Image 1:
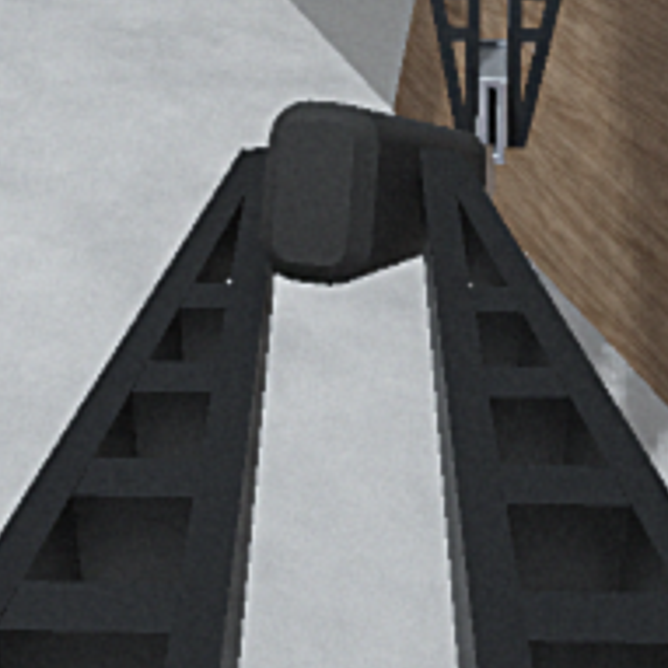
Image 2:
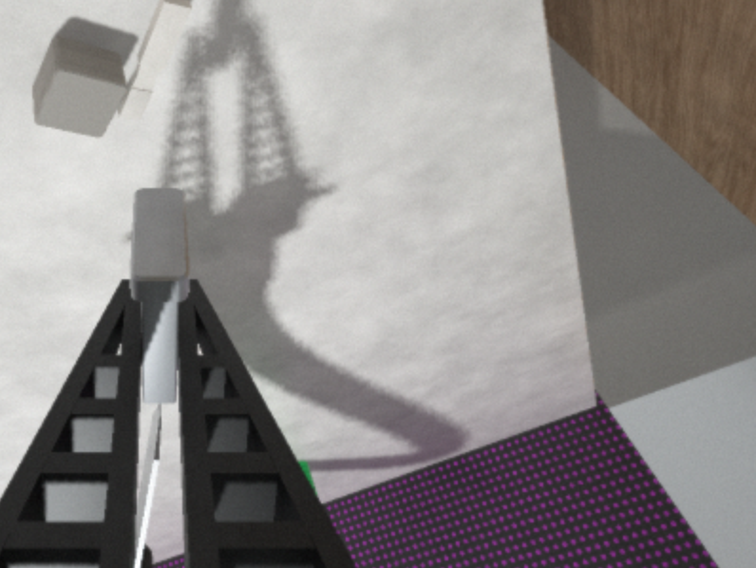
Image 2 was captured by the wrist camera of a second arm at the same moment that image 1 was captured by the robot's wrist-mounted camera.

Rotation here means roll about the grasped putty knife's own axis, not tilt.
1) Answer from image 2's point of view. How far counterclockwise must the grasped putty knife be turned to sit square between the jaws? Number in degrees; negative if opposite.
-4
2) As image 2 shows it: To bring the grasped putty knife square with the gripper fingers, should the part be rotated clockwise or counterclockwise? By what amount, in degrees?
Clockwise, 4°
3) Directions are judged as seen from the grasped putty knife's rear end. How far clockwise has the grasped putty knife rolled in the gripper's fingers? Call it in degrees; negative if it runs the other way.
4
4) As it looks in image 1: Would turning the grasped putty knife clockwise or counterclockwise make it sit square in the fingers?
Counterclockwise
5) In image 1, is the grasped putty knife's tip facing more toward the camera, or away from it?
Away
